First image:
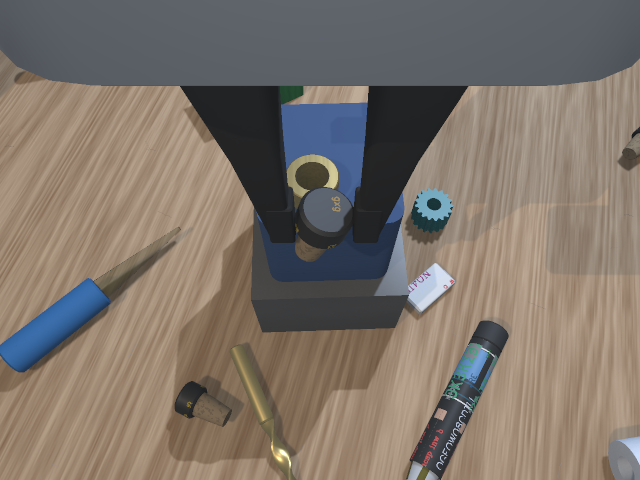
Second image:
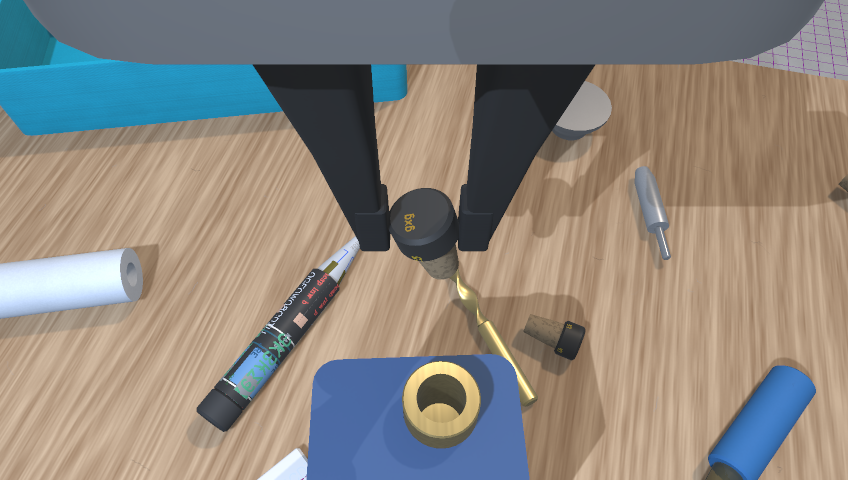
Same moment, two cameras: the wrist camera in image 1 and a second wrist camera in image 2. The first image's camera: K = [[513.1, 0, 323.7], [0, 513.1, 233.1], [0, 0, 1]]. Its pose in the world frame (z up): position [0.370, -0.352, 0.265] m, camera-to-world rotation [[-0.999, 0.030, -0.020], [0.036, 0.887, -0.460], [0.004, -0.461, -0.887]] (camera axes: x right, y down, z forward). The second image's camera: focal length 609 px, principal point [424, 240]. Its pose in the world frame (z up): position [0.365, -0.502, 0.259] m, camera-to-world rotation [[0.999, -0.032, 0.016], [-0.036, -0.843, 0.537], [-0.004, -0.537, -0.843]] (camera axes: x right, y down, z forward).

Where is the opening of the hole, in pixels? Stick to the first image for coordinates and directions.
[312, 175]

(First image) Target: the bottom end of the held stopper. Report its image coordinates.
[308, 249]

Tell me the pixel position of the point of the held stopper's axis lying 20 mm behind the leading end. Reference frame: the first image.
[324, 218]

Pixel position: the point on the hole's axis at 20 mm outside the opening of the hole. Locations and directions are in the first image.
[311, 141]

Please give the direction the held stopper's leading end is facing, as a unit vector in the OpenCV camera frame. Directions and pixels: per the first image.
[-0.24, 0.46, 0.85]

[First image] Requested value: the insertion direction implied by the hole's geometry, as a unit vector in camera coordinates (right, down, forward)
[0.00, 0.46, 0.89]

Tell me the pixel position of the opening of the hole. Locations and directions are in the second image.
[441, 397]

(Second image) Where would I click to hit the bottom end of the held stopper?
[442, 264]

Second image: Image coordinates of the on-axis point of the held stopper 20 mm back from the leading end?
[424, 224]

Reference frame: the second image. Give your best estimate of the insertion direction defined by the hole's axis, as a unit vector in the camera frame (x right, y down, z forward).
[0.00, 0.54, 0.84]

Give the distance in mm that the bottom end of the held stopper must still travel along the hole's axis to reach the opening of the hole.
8.0 mm

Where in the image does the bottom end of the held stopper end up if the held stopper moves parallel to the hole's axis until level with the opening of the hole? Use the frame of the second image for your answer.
[442, 279]

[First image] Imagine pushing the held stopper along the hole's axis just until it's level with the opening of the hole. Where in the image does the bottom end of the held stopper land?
[309, 259]

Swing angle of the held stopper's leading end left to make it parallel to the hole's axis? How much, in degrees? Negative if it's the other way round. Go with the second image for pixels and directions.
14

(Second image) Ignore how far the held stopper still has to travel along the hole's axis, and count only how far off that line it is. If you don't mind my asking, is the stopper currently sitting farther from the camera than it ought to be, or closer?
farther

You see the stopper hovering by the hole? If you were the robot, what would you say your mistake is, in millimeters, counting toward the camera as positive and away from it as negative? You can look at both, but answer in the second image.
-32.8 mm

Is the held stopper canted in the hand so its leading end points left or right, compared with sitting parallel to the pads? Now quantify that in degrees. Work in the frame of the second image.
right, 14 degrees
